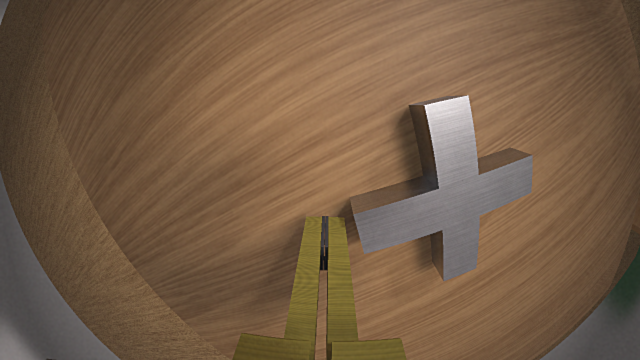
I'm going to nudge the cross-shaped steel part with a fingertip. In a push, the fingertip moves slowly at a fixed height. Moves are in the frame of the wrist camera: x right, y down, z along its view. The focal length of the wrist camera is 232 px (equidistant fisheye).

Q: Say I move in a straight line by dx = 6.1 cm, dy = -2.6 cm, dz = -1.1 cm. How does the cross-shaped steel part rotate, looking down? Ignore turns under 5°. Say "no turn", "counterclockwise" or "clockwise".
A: clockwise
